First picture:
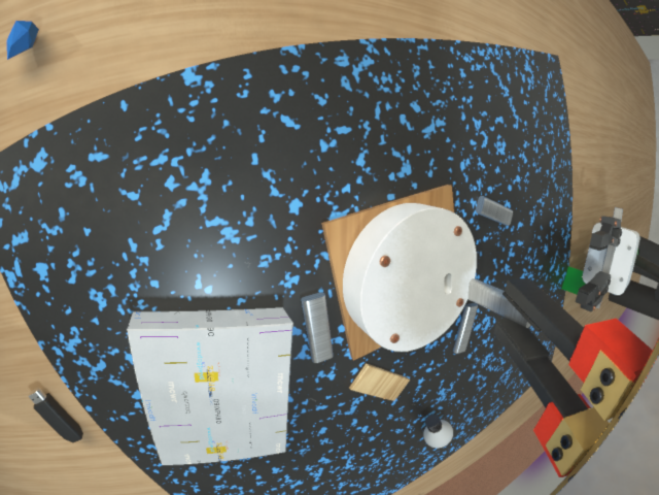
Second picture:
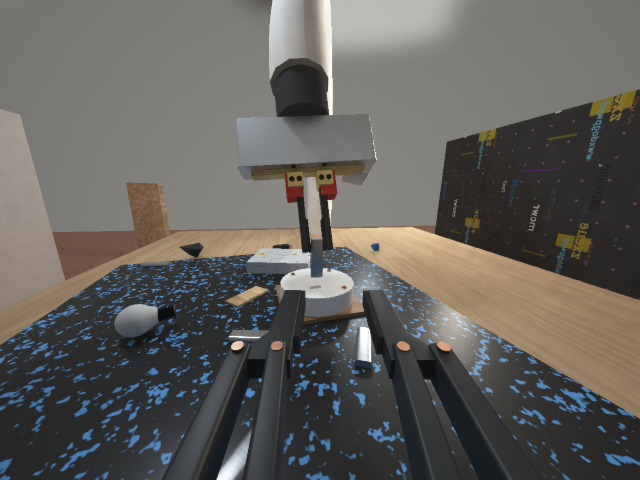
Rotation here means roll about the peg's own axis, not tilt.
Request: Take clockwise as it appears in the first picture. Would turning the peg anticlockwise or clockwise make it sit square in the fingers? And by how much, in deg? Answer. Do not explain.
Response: Clockwise, 3°

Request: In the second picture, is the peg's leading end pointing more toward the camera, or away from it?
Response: Away
